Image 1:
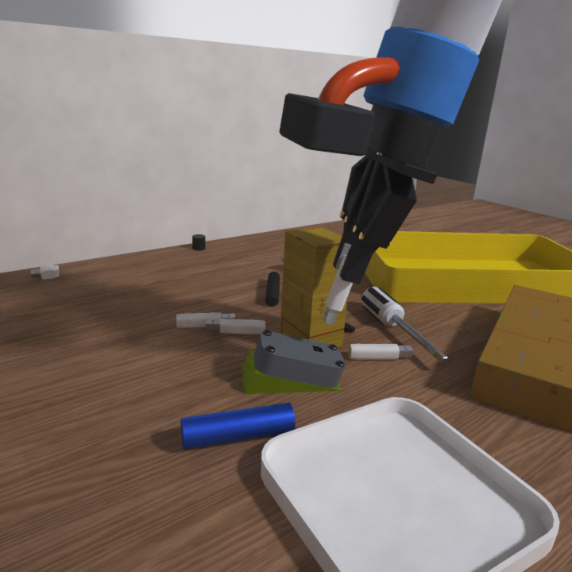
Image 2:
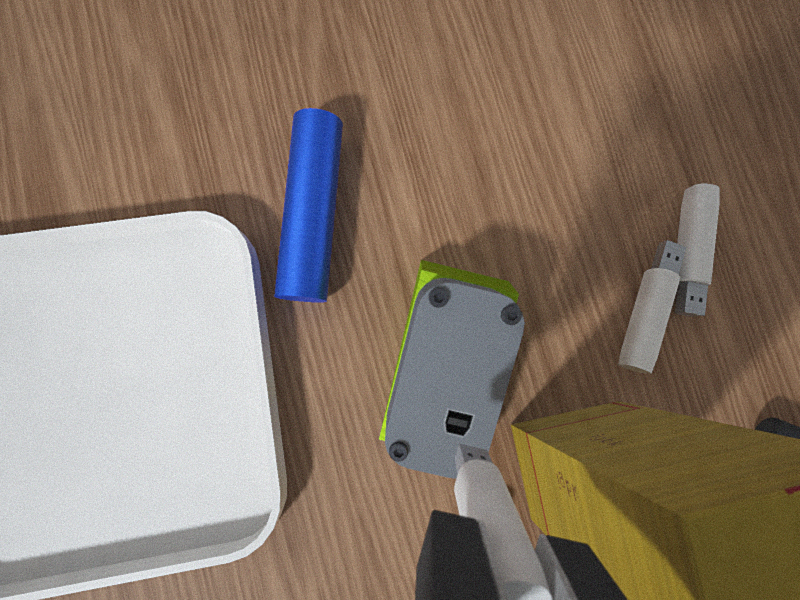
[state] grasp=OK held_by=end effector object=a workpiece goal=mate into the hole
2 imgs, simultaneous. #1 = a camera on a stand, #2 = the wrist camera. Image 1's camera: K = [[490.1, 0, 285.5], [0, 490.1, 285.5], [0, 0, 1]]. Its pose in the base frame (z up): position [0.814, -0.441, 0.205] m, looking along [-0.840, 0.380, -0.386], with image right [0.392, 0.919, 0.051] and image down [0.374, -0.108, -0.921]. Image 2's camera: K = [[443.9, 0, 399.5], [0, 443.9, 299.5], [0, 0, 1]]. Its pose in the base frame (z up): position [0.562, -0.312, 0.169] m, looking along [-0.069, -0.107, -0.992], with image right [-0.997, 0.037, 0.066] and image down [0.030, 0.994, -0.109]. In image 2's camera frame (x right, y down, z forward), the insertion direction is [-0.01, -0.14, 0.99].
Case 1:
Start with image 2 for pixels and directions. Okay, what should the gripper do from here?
It's lined up and straight, so push it straight in.
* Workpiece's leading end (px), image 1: [328, 322]
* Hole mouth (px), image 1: [317, 349]
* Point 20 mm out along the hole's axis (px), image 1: [326, 325]
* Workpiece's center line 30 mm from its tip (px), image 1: [342, 285]
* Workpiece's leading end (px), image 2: [469, 458]
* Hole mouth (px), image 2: [457, 423]
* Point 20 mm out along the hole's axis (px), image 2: [467, 452]
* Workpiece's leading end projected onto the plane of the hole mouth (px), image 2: [458, 423]
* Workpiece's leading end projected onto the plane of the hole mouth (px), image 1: [317, 349]
